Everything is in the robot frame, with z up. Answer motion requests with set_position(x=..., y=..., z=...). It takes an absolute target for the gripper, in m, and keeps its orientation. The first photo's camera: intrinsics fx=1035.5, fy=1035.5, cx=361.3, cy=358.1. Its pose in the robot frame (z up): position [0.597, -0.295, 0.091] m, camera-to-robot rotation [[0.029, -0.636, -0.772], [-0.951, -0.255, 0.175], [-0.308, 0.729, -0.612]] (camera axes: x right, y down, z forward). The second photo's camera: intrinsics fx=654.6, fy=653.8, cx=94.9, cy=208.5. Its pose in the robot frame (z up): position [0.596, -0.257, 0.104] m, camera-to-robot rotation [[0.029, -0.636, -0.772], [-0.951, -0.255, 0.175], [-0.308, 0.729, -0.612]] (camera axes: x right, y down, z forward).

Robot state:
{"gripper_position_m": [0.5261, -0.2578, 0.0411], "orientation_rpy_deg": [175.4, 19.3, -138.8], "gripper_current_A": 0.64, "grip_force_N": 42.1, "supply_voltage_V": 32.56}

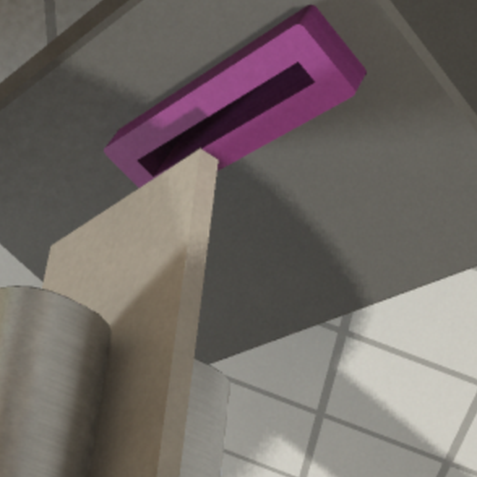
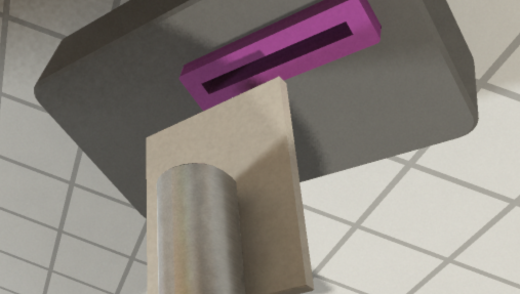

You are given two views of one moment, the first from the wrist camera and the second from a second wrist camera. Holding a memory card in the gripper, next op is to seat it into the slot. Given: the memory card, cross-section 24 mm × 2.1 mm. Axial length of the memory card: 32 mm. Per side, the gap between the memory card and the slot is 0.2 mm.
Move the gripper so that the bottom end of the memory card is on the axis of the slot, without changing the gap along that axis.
set_position(x=0.5320, y=-0.2646, z=0.0411)

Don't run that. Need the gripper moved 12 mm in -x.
set_position(x=0.5141, y=-0.2578, z=0.0411)
